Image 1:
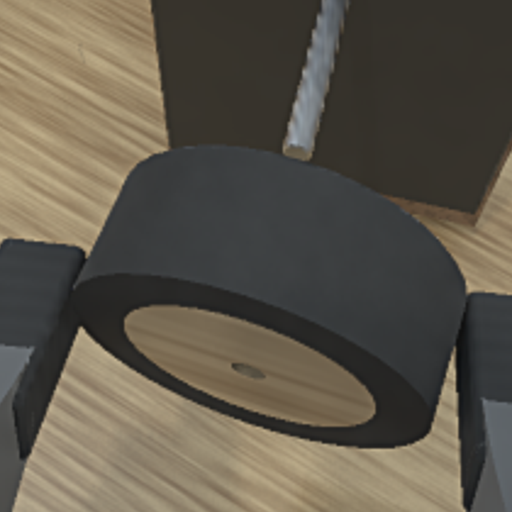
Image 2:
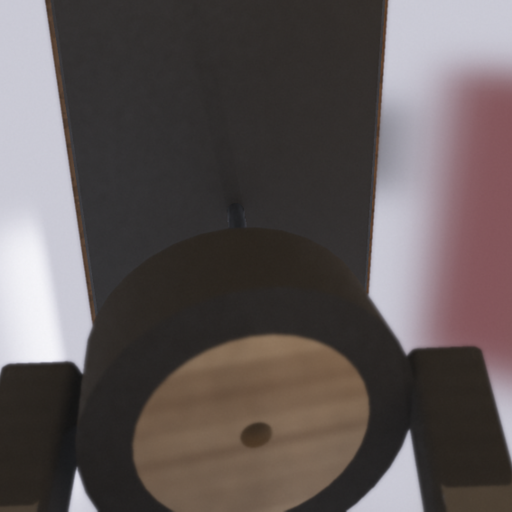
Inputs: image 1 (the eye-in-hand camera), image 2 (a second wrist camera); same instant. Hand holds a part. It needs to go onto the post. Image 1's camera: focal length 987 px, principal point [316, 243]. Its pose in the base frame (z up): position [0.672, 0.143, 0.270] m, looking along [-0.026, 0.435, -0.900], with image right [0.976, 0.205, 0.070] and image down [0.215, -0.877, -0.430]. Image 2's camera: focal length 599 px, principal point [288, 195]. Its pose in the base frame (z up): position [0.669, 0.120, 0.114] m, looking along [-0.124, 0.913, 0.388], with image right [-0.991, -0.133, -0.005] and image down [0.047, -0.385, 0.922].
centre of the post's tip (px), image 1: [296, 154]
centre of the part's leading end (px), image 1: [294, 248]
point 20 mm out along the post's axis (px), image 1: [258, 304]
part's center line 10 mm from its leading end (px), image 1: [265, 325]
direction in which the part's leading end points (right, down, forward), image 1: [0.31, -0.84, 0.44]
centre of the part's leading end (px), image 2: [235, 354]
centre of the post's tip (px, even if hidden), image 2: [246, 300]
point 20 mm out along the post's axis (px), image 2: [257, 383]
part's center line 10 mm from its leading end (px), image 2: [248, 403]
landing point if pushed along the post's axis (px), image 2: [231, 305]
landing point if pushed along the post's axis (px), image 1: [316, 156]
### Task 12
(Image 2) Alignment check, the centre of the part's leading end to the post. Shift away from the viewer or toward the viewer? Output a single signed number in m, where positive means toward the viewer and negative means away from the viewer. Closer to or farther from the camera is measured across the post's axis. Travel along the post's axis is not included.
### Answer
0.001
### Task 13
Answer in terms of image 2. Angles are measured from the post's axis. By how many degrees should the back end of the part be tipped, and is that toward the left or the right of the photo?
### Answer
6°, toward the left.
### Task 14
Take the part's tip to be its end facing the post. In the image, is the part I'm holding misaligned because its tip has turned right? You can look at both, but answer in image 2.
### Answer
No
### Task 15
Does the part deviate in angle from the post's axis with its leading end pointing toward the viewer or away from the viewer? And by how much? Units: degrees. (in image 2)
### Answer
1° toward
